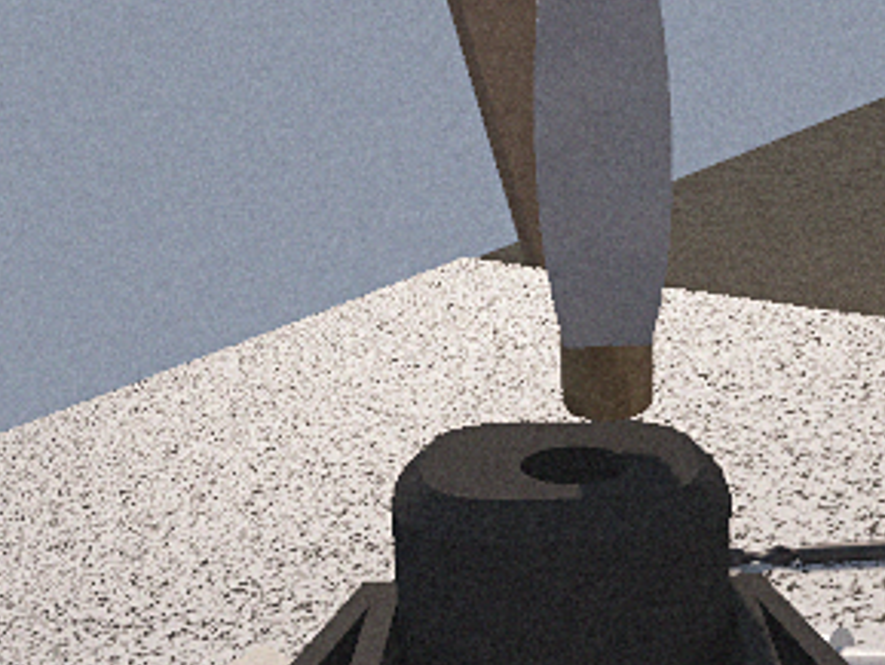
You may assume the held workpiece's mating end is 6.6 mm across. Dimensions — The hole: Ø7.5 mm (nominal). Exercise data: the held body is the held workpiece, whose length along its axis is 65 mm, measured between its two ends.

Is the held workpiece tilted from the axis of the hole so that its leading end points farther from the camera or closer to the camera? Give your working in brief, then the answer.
If it were straight, the held workpiece would be seen about 72° from end-on
It's seen about 66° from end-on
Its rear end leans 72 - 66 = 6° closer to the camera, so its leading end points farther from the camera
=> Farther
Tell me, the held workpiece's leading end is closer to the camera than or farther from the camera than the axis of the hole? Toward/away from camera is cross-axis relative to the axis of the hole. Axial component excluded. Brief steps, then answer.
Leading end at (607, 402), hole at (574, 464)
Gap along the axis ≈ 3.1 mm
Pushed straight in, it lands at (608, 442)
Its miss has a component of 21.2 px farther from the camera
Scale that way ≈ 4.88 px/mm
Offset = 21.2 / 4.88 = 4.3 mm
=> Farther
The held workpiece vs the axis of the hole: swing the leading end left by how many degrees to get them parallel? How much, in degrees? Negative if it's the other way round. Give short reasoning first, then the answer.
Leading end at (607, 402)
20 mm back along its center line: (600, 126)
If it were straight, that would be at (604, 121)
The difference has a component of 4.5 px left
At about 14.85 px/mm, that's 4.5 / 14.85 = 0.3 mm
Its rear end leans asin(0.3 / 20) = 1° that way, so its leading end points right
=> 1
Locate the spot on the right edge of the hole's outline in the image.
(629, 463)
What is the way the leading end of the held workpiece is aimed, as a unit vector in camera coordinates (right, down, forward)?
[0.04, 0.97, 0.24]
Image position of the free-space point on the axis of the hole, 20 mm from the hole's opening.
(569, 174)
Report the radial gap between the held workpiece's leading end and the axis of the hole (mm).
5.0 mm
